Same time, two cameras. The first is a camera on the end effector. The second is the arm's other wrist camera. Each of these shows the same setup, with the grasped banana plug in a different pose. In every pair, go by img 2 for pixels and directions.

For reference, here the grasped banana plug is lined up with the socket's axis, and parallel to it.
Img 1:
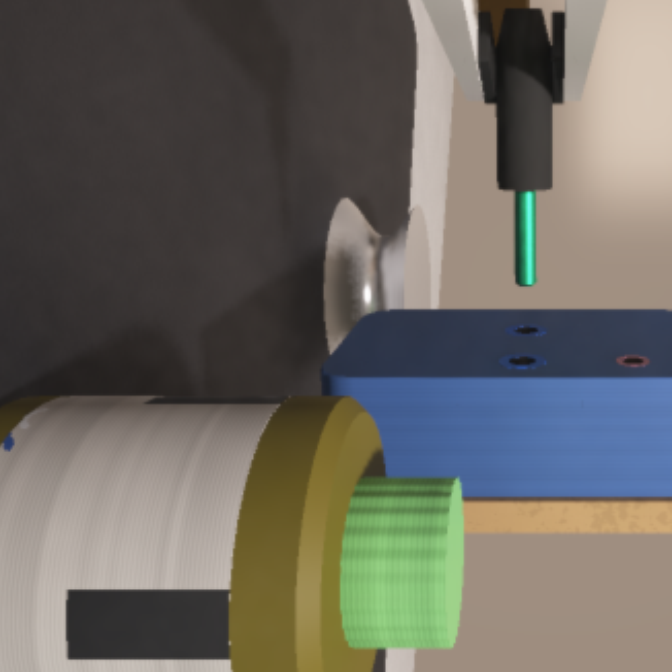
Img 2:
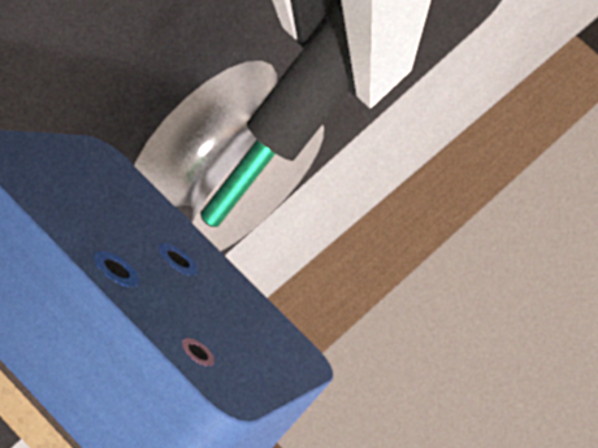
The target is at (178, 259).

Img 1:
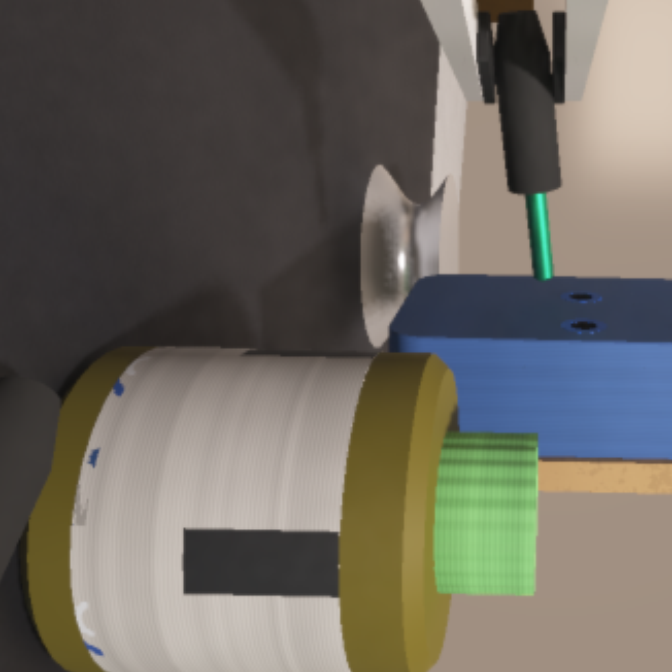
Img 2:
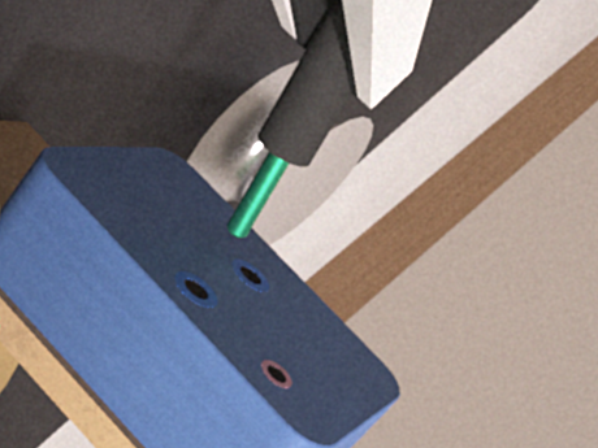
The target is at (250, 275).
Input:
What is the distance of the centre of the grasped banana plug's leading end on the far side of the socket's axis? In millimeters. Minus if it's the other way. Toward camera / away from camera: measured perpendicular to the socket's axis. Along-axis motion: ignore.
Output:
2.4
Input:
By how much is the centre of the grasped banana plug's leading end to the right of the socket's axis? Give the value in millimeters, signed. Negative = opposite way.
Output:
-6.8
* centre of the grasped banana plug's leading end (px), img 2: (235, 232)
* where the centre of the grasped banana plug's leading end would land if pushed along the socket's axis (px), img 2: (223, 246)

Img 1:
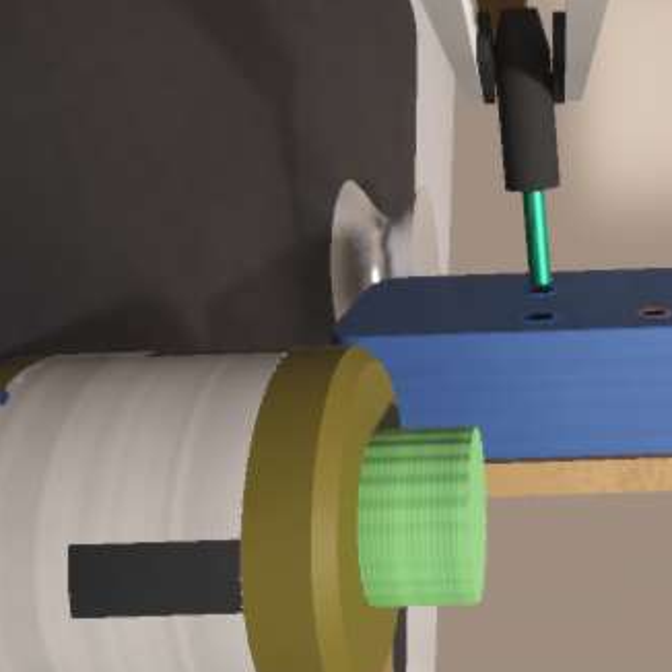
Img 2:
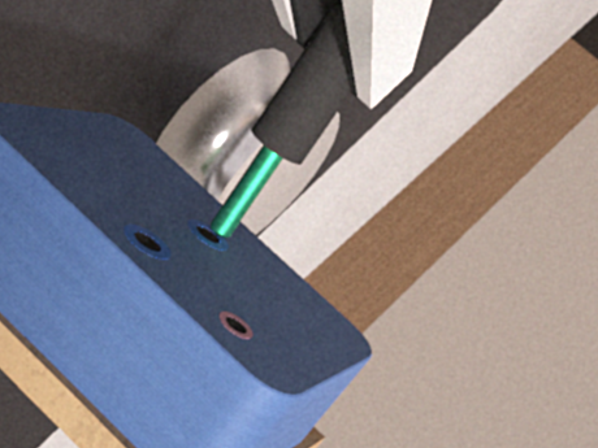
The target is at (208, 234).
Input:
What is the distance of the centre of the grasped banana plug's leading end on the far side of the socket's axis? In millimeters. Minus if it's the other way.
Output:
3.4
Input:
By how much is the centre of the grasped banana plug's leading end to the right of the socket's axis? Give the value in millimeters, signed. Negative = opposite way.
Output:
1.1
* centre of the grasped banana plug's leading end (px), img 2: (218, 232)
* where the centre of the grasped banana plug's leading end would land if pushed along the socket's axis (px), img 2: (217, 233)

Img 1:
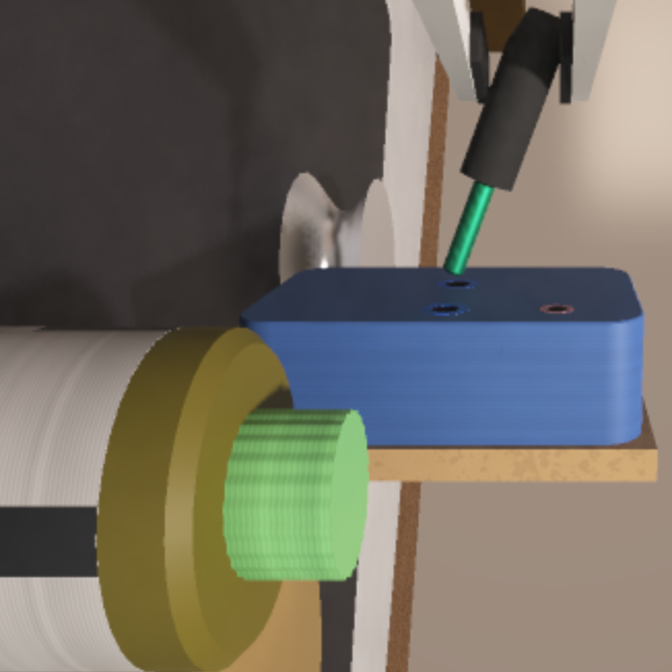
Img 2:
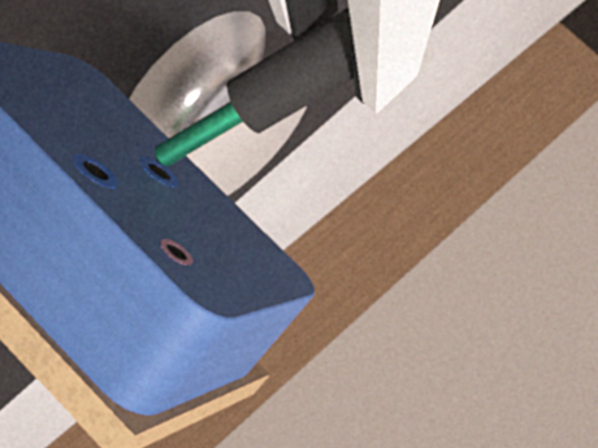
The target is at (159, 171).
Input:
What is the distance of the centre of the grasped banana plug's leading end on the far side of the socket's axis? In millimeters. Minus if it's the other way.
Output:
-1.1
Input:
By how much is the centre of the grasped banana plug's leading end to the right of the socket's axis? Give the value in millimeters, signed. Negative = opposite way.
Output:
-1.3
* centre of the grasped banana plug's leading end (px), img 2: (159, 157)
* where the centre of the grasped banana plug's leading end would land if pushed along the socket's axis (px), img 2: (151, 168)

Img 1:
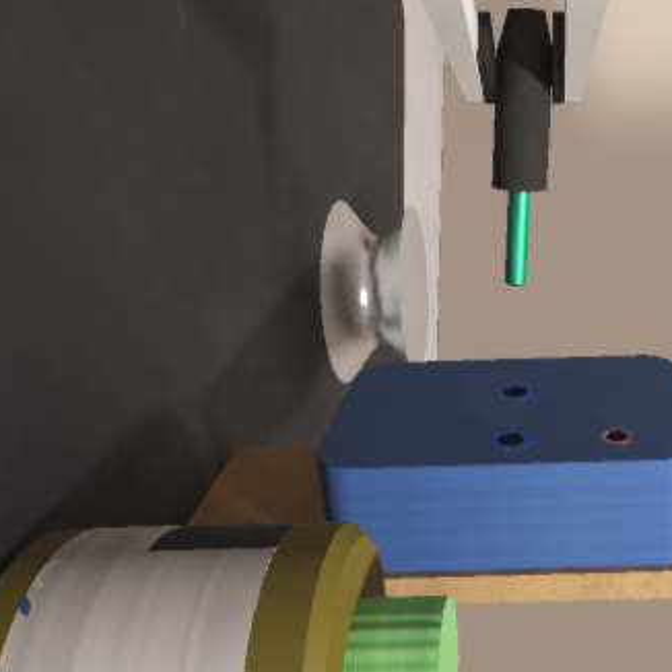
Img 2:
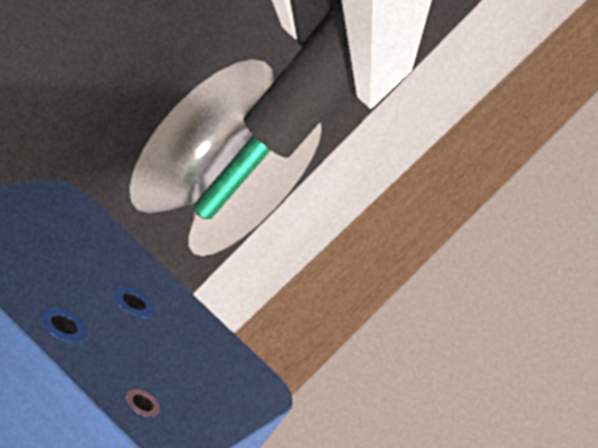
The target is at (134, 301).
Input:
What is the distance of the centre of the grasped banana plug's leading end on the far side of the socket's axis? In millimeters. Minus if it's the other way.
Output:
0.1
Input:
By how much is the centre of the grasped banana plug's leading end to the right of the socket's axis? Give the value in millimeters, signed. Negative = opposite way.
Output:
1.2
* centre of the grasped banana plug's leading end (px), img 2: (200, 213)
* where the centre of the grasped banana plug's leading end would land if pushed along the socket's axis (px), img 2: (140, 305)
